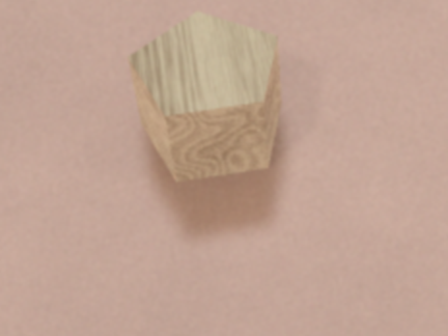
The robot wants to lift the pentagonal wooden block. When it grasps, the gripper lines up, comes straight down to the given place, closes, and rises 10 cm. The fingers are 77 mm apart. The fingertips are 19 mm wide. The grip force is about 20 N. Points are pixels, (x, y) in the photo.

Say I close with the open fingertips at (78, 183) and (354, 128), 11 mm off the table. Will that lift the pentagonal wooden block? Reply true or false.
true
